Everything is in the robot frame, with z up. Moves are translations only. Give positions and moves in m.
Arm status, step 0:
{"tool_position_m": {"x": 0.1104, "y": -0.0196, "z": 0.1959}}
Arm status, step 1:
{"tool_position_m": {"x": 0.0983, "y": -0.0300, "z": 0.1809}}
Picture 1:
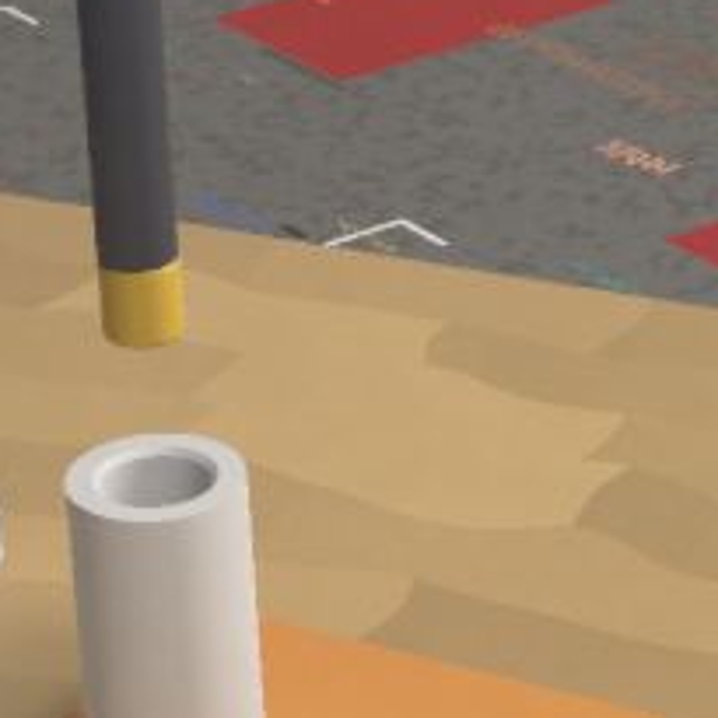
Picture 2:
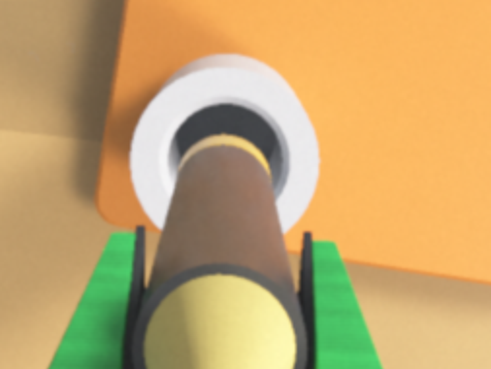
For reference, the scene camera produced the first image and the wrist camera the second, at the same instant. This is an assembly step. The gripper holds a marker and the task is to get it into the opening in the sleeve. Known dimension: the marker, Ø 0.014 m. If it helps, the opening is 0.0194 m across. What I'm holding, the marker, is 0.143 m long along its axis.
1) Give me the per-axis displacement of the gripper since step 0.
{"x": -0.0121, "y": -0.0104, "z": -0.0150}
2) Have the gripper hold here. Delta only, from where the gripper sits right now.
{"x": 0.0000, "y": 0.0000, "z": 0.0000}
